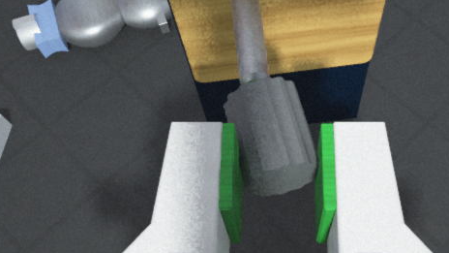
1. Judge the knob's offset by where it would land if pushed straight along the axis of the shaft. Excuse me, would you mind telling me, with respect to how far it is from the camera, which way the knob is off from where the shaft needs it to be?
Too near the camera
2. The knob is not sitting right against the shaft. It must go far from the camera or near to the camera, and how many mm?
Far from the camera, by 11.9 mm.
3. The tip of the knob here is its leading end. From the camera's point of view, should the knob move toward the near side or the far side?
Toward the far side.
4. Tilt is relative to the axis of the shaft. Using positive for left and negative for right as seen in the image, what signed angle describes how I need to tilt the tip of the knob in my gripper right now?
-8°
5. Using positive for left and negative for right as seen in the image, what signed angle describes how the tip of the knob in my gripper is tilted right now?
8°
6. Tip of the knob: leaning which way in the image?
Left
